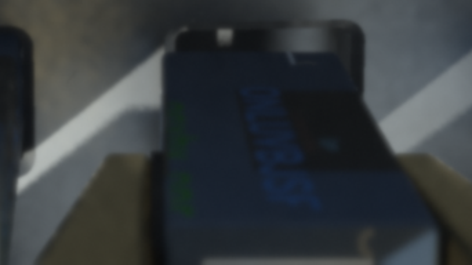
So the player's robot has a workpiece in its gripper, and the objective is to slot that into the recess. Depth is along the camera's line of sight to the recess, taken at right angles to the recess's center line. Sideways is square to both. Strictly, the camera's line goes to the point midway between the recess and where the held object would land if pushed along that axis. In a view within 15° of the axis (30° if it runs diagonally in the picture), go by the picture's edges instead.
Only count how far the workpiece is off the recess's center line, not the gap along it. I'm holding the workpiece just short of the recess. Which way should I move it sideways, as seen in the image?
Right.
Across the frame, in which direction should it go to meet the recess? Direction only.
right
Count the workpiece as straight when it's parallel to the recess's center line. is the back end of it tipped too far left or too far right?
left
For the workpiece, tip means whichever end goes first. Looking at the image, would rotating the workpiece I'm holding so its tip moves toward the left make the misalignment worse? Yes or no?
No
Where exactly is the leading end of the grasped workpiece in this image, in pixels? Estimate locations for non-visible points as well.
[249, 114]
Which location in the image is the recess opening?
[264, 97]
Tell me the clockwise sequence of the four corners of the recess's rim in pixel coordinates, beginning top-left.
[175, 33], [354, 30], [351, 158], [175, 163]
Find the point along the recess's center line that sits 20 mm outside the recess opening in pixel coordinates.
[298, 160]
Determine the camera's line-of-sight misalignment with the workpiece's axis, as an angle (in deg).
20.2
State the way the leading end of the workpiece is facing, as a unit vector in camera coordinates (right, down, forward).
[0.00, -0.14, 0.99]
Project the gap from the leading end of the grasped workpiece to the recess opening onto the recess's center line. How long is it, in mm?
3 mm
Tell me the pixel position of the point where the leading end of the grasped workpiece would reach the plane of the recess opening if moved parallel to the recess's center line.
[244, 105]
